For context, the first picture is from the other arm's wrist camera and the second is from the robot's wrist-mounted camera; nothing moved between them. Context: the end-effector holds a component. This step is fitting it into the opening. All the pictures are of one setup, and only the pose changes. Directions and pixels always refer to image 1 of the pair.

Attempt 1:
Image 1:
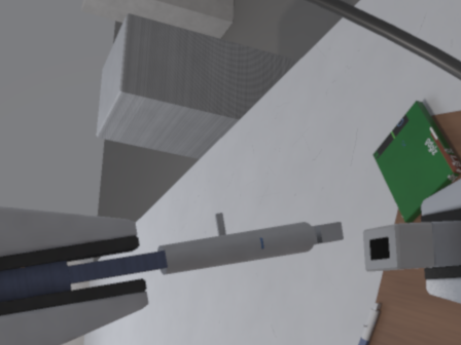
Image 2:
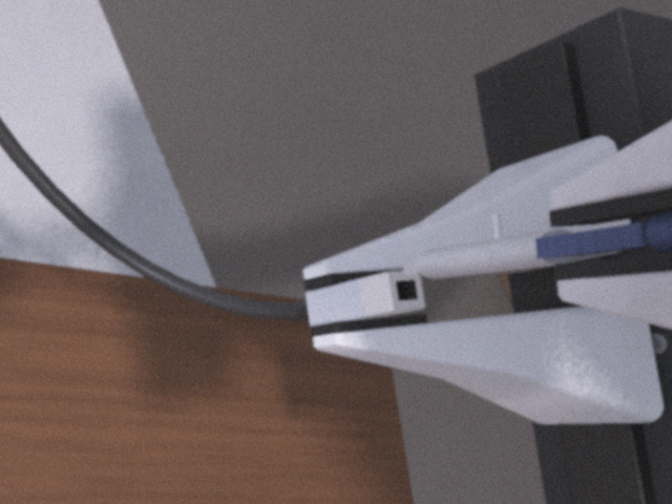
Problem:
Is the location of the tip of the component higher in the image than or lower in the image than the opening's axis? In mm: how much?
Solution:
3.3 mm higher

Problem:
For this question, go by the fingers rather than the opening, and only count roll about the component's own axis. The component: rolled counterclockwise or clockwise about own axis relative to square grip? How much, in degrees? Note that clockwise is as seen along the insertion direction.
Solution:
0°

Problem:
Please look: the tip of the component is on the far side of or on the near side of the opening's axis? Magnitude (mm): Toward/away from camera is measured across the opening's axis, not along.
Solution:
3.7 mm to the far side

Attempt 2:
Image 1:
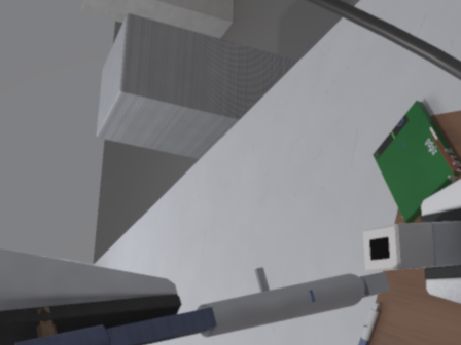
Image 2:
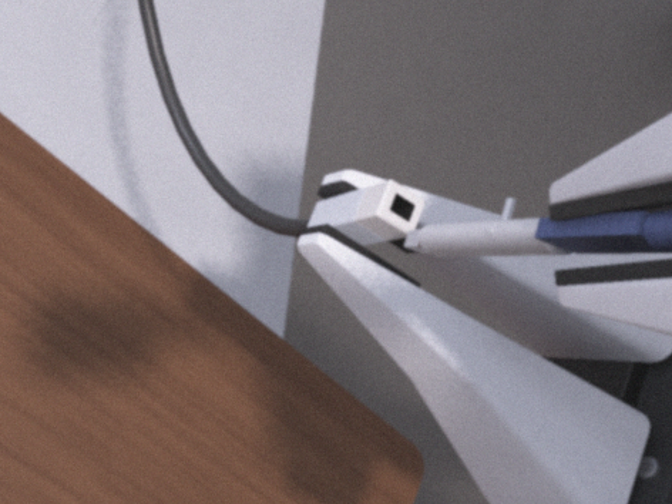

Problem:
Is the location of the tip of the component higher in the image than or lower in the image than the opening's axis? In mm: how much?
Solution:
5.8 mm lower

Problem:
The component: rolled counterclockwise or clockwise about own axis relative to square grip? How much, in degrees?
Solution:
20° clockwise

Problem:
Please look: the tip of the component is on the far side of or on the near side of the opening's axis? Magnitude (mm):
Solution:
3.2 mm to the near side

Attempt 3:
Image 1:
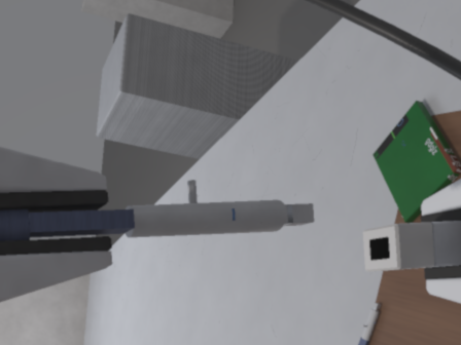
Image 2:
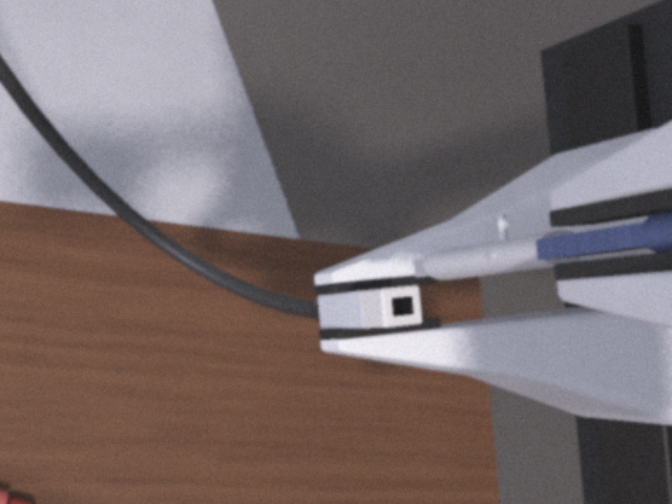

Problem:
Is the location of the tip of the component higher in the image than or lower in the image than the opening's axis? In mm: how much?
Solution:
6.4 mm higher

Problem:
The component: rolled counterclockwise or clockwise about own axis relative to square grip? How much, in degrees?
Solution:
0°

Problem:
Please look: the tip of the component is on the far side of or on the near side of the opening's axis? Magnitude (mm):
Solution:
3.7 mm to the far side

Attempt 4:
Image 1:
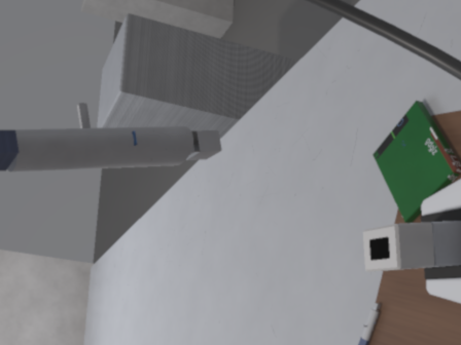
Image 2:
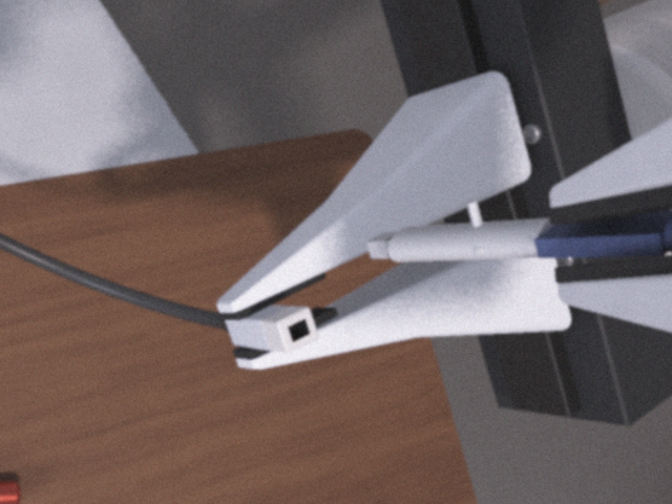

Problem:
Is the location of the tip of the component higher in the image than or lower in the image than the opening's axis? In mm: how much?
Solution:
17.4 mm higher

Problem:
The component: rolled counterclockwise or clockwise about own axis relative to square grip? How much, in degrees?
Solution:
22° counterclockwise
